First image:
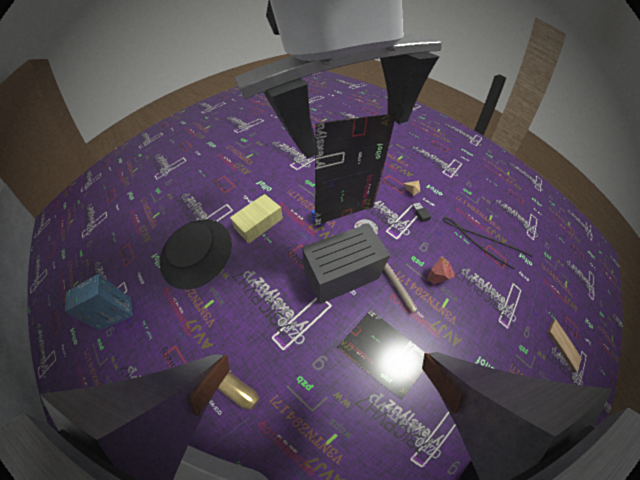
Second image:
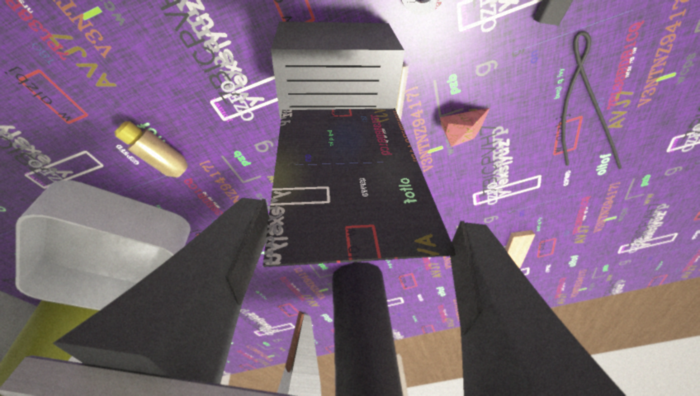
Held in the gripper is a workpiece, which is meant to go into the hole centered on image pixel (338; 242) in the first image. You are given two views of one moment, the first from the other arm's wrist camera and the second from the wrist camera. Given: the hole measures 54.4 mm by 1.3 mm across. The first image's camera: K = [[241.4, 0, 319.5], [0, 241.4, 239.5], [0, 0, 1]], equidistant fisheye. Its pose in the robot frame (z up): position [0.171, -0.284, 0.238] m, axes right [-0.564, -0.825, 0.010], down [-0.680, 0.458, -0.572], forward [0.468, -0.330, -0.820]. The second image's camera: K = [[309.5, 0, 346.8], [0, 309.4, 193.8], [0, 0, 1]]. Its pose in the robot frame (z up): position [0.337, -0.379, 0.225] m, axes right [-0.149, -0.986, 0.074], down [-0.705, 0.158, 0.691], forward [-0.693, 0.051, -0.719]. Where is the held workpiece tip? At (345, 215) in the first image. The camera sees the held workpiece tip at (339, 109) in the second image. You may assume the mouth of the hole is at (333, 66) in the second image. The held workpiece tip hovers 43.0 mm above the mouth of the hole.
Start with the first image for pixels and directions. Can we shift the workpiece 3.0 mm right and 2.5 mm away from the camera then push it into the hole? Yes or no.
No. That move goes the wrong way. Move the workpiece 3.0 mm left and 2.5 mm away from the camera. Then push it straight in.
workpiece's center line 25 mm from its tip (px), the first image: (348, 193)
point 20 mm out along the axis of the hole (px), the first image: (339, 229)
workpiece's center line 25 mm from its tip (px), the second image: (343, 138)
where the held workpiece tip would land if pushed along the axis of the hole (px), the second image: (335, 72)
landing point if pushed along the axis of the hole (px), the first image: (341, 245)
